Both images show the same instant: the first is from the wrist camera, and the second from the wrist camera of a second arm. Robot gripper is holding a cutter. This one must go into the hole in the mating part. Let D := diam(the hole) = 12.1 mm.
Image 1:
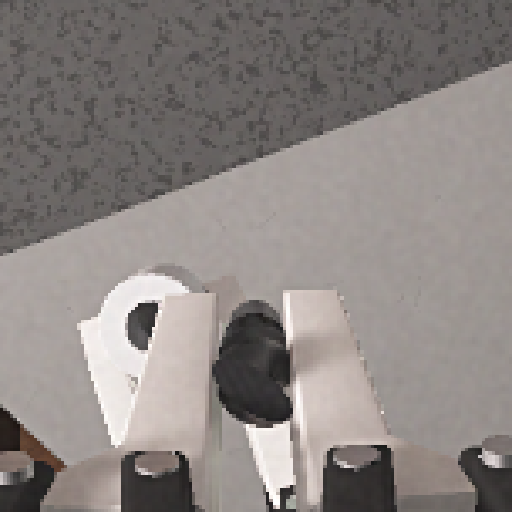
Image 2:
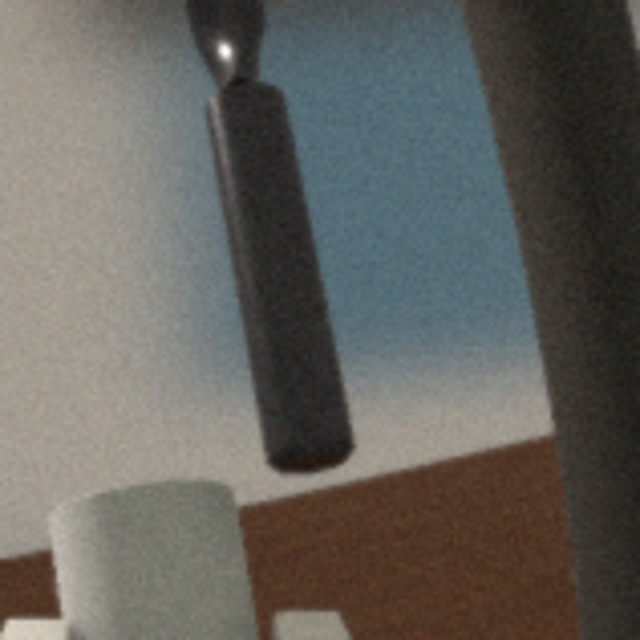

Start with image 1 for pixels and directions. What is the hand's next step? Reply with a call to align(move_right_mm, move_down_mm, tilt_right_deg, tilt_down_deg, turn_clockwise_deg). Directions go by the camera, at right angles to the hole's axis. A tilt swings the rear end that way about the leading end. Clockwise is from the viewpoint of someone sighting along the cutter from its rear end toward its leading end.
align(-22.9, 0.6, 1, 2, 0)

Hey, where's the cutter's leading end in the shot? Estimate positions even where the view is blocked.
(255, 325)

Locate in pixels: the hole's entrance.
(152, 327)

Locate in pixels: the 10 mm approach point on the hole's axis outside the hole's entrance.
(148, 332)

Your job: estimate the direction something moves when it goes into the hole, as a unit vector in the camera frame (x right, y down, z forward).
[-0.02, 0.10, 1.00]

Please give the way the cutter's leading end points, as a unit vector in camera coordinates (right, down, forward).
[-0.01, 0.14, 0.99]

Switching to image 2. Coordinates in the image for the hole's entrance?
(141, 504)

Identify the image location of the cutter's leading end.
(312, 464)

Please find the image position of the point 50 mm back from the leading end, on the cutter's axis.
(248, 121)

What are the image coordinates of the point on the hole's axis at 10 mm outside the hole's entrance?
(130, 430)

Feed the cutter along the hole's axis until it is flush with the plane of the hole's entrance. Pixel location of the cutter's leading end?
(313, 466)

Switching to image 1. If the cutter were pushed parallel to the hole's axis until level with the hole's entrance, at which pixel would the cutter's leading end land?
(255, 325)
